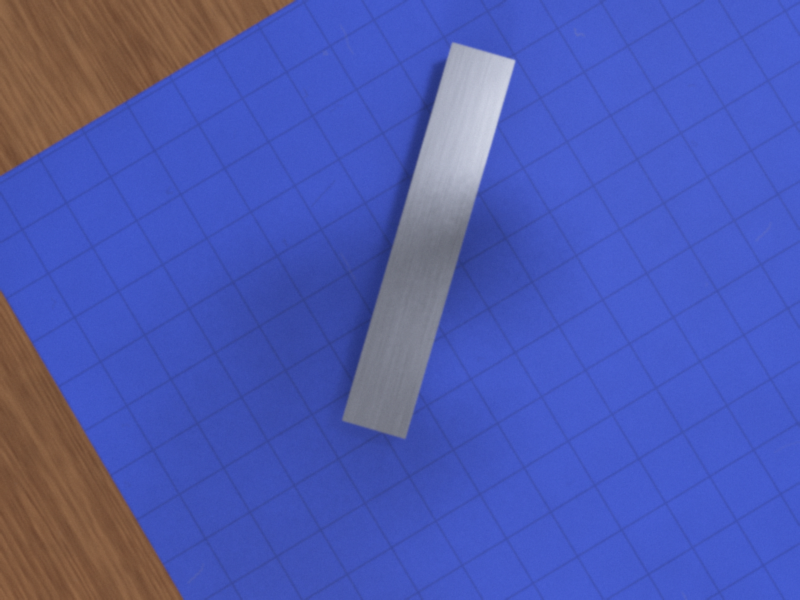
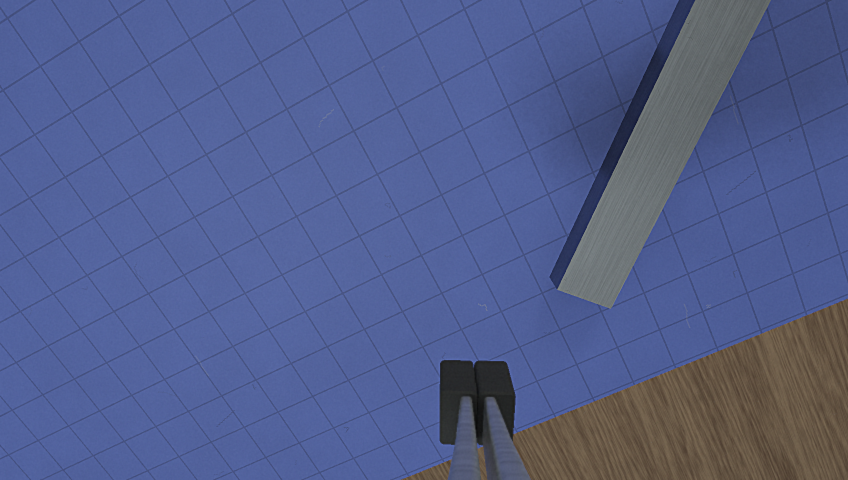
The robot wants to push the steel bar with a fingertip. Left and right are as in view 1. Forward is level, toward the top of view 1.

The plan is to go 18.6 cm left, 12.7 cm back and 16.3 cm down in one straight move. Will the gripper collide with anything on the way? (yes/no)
no
